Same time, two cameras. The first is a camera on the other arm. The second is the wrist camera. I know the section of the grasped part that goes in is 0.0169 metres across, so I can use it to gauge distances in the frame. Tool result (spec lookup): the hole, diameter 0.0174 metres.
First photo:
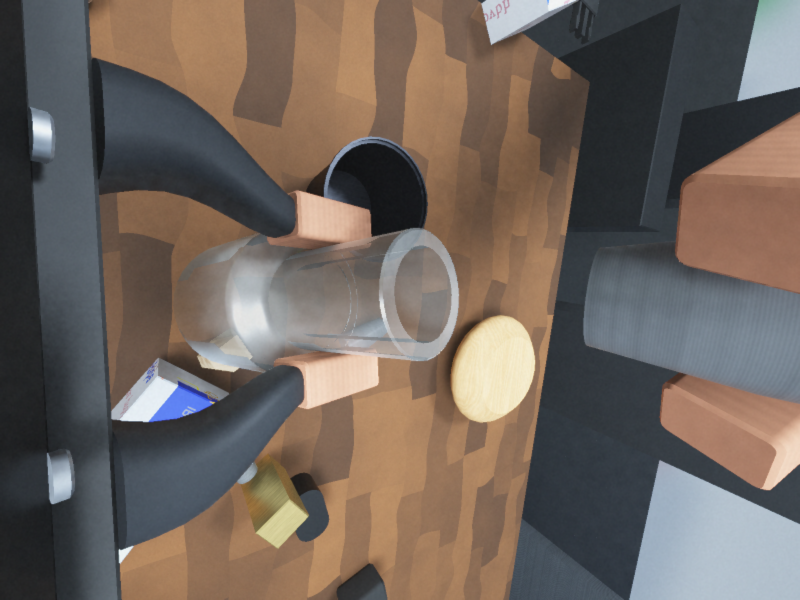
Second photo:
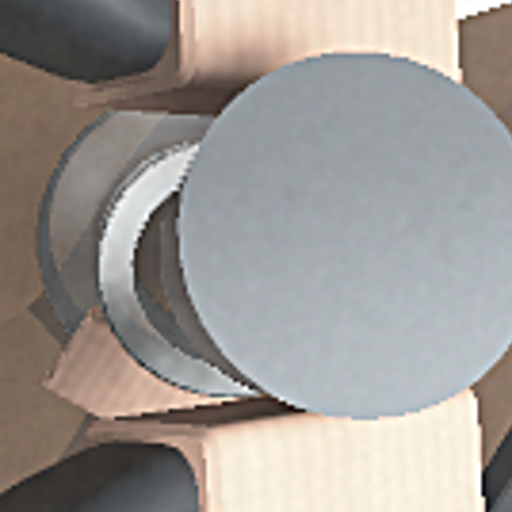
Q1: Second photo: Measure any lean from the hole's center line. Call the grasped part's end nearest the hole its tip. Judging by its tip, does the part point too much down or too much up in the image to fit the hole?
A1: down

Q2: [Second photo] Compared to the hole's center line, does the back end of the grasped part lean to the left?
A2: no

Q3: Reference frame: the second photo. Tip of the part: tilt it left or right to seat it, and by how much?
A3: Right by 3°

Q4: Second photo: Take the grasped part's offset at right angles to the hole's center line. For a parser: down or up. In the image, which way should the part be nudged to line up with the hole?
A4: down

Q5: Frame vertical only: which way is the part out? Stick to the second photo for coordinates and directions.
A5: Toward the top
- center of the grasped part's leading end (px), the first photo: [594, 297]
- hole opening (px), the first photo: [426, 294]
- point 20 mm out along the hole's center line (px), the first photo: [541, 288]
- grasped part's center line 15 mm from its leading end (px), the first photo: [756, 312]
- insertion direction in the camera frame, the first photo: [-0.77, 0.03, 0.64]
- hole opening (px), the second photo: [234, 269]
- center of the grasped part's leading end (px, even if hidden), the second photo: [264, 272]
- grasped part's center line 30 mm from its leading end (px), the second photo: [361, 237]
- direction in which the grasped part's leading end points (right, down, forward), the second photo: [-0.37, 0.04, 0.93]
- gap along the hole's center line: 26.3 mm
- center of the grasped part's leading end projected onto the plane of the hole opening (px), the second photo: [233, 248]
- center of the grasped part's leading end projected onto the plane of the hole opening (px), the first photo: [429, 302]
